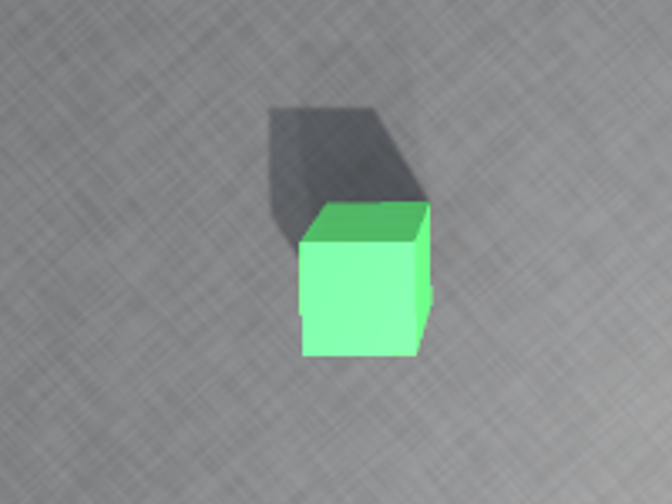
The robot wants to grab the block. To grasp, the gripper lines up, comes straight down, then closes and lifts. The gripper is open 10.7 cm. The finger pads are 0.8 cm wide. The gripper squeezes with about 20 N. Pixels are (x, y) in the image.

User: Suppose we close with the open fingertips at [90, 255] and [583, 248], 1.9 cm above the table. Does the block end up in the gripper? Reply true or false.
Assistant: true
